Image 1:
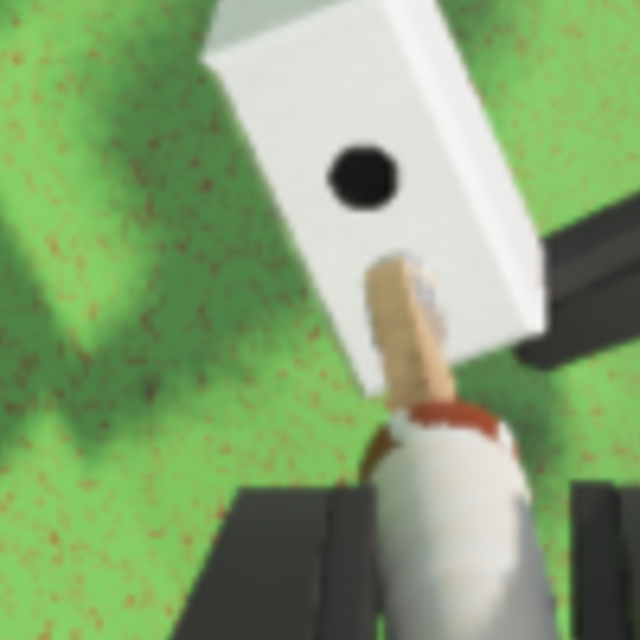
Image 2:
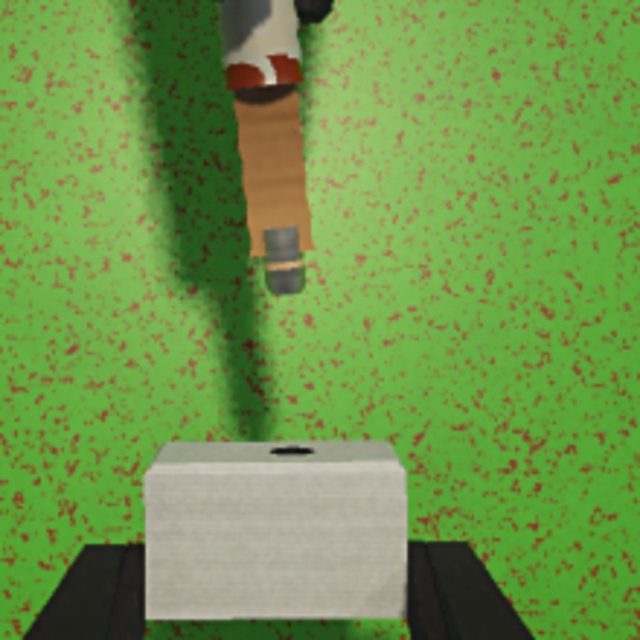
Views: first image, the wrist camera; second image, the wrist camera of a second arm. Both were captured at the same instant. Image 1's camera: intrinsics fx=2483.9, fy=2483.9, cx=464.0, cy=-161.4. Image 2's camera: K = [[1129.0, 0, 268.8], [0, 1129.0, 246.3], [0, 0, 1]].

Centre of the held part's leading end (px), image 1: (397, 276)
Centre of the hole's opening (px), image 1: (364, 178)
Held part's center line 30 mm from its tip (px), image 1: (451, 534)
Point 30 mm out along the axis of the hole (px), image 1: (345, 362)
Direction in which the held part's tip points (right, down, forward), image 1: [-0.12, -0.30, 0.95]
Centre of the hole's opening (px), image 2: (292, 451)
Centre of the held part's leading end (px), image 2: (287, 293)
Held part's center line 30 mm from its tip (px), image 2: (259, 31)
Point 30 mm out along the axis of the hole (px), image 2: (289, 197)
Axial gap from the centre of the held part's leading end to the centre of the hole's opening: 18.9 mm
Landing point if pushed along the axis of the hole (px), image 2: (288, 456)
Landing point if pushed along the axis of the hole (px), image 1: (403, 168)
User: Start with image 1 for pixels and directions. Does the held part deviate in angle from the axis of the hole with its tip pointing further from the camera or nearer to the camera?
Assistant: Nearer
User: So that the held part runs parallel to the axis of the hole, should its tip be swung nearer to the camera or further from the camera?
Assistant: Further
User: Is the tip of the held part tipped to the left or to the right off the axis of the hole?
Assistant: Left
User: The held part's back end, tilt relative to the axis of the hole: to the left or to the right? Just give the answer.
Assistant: Right
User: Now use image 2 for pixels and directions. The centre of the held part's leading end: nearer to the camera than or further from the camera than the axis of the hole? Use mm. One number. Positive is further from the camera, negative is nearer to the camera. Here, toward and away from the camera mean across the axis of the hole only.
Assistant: -2.9
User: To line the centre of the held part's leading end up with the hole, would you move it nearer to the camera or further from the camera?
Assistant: Further
